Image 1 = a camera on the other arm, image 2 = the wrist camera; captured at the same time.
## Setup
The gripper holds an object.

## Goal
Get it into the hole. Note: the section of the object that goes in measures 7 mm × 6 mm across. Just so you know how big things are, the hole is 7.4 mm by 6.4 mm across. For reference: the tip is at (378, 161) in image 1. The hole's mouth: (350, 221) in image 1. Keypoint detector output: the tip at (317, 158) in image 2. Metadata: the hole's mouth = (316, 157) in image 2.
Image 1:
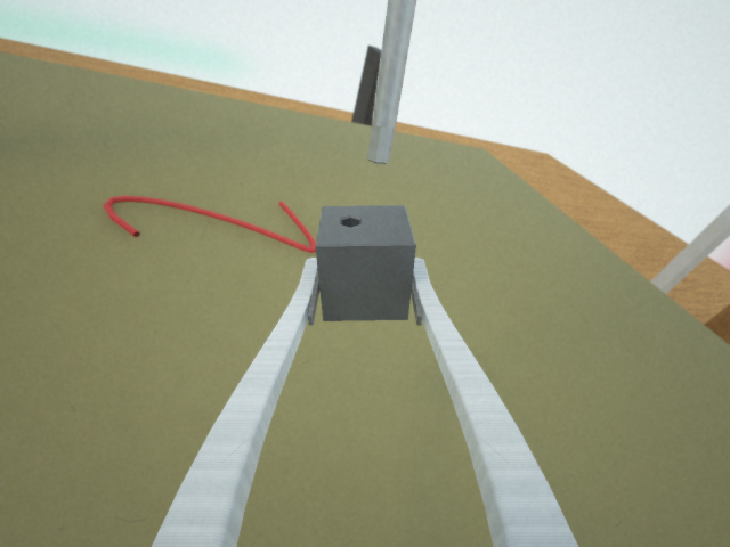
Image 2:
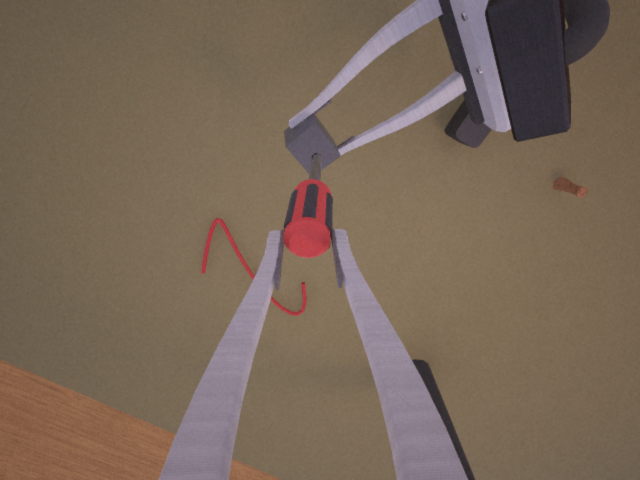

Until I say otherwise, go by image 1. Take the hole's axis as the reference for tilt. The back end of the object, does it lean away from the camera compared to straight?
Yes

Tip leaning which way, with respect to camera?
Toward the camera.
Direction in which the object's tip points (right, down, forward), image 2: [0.04, -0.60, 0.80]

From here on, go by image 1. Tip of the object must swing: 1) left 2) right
2

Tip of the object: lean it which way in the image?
Right
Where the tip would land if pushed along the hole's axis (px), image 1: (376, 226)
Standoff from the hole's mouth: 22.1 mm

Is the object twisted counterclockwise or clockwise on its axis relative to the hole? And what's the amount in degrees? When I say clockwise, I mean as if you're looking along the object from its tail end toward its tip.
Clockwise, 19 deg
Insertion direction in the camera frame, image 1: [0.00, 0.80, 0.61]

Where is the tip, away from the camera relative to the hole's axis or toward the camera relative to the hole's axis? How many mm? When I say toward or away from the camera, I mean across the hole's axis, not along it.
Toward, 3.7 mm
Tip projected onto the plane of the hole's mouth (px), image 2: (313, 145)
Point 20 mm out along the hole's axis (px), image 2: (319, 169)

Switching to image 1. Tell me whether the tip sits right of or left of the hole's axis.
Right

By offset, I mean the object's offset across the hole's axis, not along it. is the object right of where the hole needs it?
yes
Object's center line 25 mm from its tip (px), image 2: (315, 174)
